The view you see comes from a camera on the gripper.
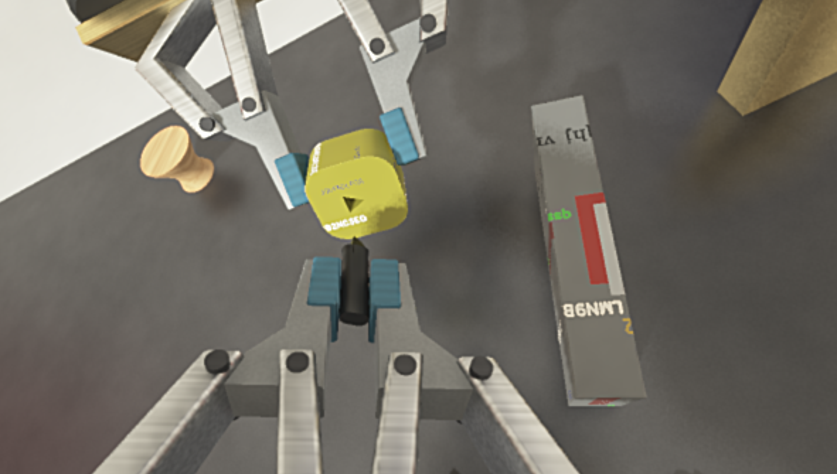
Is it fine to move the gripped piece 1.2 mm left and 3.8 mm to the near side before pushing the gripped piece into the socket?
No. Roll the gripped piece 38 degrees counterclockwise, as seen from its tail end. Then make that move, and push it straight in.
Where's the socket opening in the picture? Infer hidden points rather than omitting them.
(352, 203)
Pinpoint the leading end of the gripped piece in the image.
(355, 240)
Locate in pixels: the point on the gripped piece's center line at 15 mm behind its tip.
(354, 278)
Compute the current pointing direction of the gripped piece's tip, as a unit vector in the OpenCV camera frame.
[-0.04, -0.68, 0.73]
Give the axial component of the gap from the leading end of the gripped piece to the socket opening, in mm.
12.3
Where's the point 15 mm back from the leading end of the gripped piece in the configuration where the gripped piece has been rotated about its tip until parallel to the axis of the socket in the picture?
(354, 278)
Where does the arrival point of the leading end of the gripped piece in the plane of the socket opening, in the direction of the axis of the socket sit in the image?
(356, 213)
